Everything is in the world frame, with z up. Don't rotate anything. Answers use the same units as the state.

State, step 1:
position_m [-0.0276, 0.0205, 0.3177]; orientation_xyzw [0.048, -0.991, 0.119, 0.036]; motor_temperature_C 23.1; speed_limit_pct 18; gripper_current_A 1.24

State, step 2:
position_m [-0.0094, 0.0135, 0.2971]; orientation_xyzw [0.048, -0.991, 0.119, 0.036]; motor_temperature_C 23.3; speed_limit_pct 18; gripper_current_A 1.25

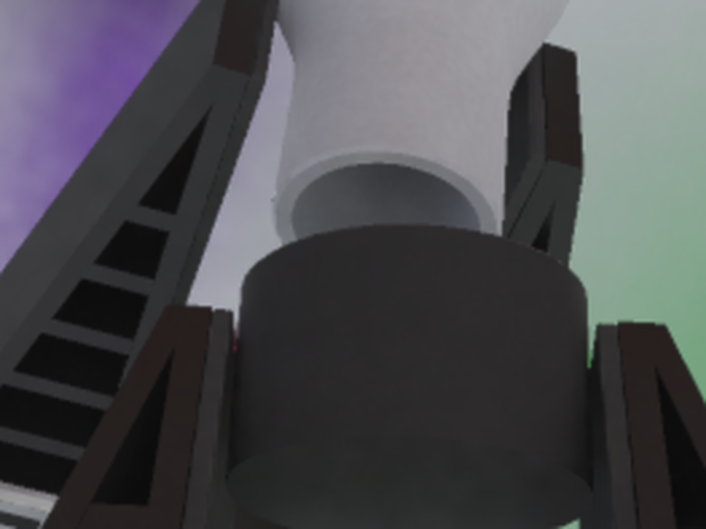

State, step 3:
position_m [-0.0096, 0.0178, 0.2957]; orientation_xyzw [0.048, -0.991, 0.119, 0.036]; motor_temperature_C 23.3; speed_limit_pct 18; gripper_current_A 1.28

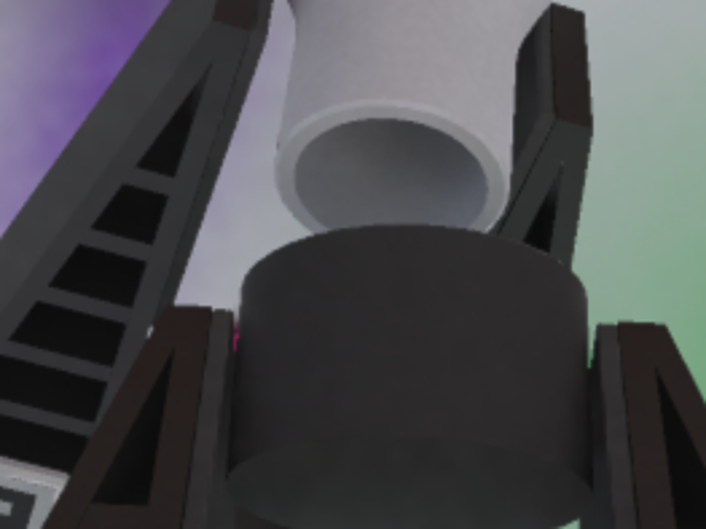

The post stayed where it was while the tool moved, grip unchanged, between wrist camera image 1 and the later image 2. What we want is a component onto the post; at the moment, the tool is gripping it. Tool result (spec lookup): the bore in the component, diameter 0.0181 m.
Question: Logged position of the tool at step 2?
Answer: [-0.0094, 0.0135, 0.2971]
